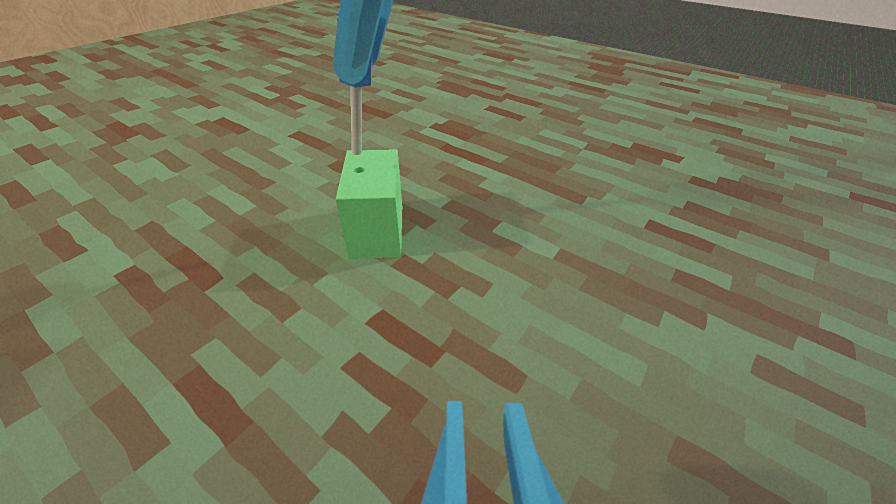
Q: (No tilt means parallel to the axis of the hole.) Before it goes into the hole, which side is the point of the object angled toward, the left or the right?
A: It's angled toward the left.
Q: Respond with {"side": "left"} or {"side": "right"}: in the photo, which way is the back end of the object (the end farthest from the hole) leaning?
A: {"side": "right"}
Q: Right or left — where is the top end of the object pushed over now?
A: It is pushed over to the right.
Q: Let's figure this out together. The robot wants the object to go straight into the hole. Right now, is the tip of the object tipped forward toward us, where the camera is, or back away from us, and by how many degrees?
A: Back away from us, 3 degrees.
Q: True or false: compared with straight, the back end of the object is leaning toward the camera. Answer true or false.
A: true
